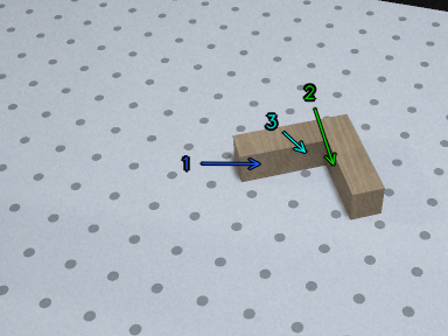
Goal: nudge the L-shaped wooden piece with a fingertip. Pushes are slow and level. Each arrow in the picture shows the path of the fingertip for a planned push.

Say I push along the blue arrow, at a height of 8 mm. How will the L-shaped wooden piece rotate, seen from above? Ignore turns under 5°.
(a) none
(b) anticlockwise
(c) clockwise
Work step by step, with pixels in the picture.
The push goes from (202, 163) to (258, 164).
In the picture, it goes mostly right.
The center of mass is at (317, 158). Projected to the push's height, it's at (316, 164).
The push's line passes through the center of mass.
Pushing right, through the center of mass, slides it with almost no turn.
Answer: a
